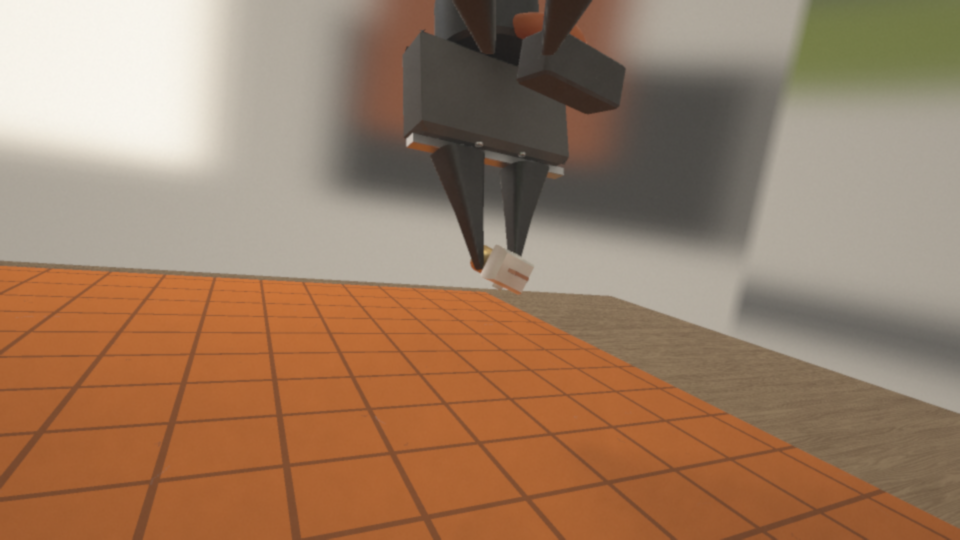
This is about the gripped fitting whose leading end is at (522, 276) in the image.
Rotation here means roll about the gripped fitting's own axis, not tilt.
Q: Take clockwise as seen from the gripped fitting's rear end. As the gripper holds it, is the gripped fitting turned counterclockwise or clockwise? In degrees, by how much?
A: counterclockwise, 19°
